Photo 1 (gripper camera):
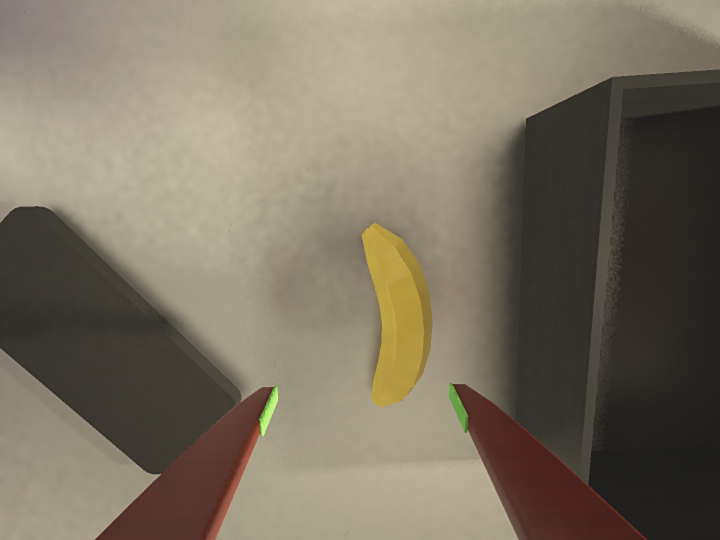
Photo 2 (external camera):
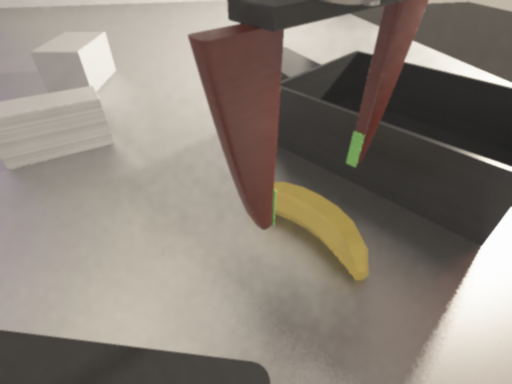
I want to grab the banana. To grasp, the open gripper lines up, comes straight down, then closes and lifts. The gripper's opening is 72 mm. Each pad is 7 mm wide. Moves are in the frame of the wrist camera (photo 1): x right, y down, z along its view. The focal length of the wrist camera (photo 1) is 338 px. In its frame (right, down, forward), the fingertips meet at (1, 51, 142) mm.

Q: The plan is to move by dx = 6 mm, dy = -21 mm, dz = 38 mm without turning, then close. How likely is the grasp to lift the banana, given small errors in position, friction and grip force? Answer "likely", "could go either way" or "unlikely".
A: could go either way

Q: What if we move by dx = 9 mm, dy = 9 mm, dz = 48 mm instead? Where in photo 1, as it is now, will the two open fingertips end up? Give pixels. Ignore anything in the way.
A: (315, 378) and (443, 376)

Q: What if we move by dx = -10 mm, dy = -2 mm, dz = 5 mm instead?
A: (257, 382) and (423, 380)
